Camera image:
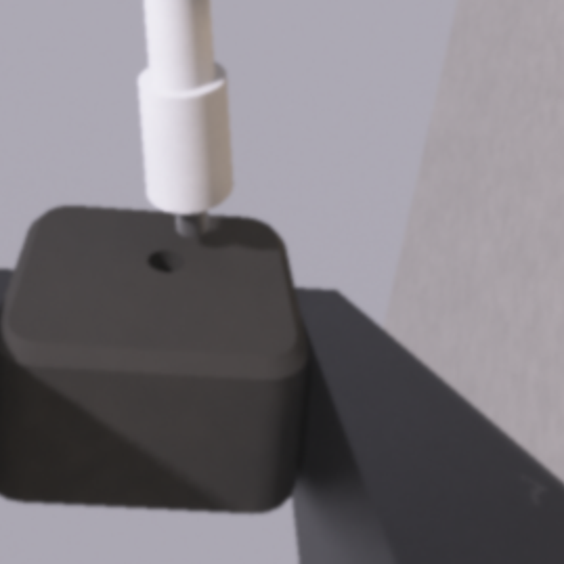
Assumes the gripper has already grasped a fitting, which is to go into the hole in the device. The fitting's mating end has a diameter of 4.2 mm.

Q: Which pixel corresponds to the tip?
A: (193, 227)
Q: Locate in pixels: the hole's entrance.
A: (166, 261)
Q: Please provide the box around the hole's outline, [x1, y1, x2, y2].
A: [147, 250, 184, 272]
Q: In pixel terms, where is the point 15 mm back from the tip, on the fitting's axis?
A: (185, 119)
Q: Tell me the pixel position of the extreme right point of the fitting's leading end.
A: (208, 227)
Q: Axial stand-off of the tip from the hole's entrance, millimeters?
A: 2 mm
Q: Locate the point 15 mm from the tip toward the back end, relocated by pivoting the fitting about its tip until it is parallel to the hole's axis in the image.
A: (203, 114)
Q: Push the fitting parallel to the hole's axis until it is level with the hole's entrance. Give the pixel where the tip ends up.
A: (191, 245)
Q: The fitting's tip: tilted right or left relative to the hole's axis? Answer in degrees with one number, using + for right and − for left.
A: +9
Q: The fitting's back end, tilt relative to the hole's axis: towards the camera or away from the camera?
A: towards
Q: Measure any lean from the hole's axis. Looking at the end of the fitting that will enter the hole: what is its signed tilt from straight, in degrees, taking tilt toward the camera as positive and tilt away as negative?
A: -6°
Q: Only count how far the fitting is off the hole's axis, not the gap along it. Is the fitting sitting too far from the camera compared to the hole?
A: Yes
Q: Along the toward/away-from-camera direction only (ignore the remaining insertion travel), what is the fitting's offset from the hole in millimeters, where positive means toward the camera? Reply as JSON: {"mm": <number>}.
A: {"mm": -4}
